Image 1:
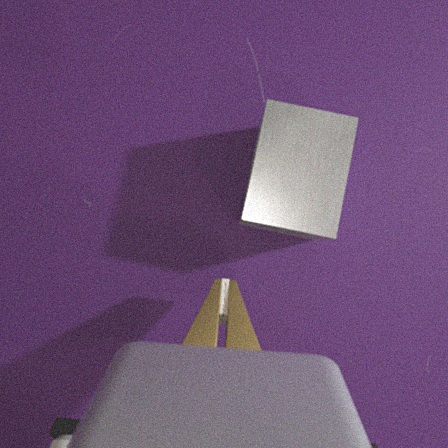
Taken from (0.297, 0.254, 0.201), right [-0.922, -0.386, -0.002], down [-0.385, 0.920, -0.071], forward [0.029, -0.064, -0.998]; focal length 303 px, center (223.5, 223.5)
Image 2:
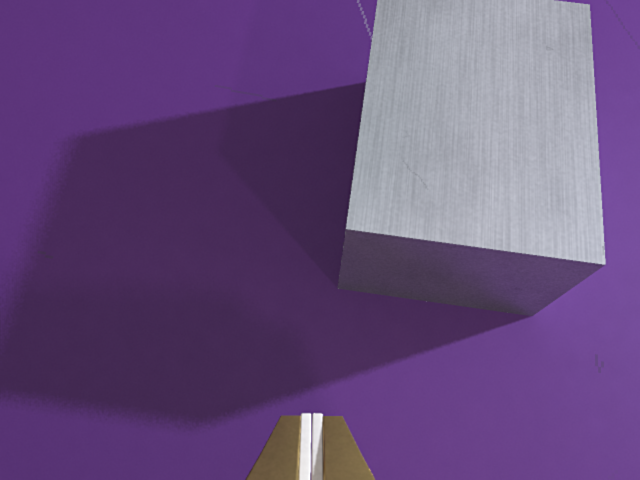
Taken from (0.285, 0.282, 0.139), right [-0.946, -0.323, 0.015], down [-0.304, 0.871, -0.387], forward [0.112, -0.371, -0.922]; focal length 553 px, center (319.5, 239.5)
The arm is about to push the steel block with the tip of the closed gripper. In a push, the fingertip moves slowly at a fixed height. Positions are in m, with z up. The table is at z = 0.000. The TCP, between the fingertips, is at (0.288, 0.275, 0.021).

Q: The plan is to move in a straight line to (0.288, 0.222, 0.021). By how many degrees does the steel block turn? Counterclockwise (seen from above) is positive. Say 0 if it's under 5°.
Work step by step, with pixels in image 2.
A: The push goes from (311, 433) to (383, 213).
In image 2, it goes mostly up.
The center of mass is at (458, 152).
The push's line passes left of the center of mass.
Pushing up, left of the center of mass, turns it clockwise.
Answer: -6
